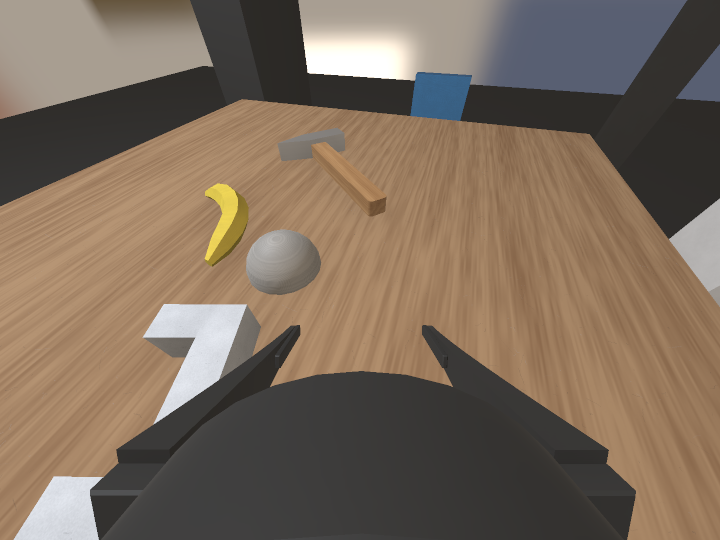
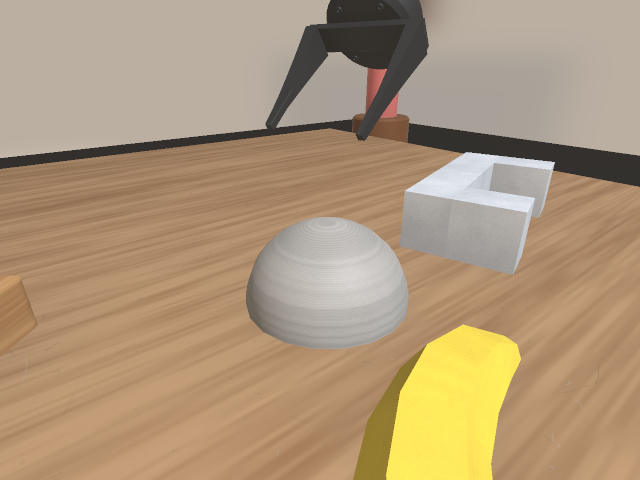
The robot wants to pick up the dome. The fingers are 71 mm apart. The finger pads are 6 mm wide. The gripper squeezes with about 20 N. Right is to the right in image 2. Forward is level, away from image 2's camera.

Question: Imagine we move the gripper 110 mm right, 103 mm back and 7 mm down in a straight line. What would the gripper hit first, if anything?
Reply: Nothing
